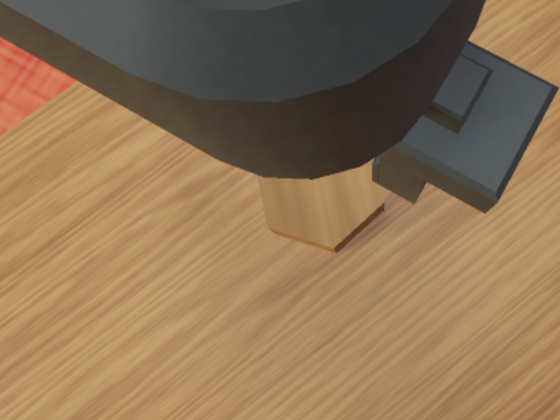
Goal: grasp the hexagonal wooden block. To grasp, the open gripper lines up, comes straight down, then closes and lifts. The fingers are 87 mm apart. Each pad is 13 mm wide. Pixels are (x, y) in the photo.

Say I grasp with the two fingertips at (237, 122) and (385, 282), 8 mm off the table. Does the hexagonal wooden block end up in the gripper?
Yes.
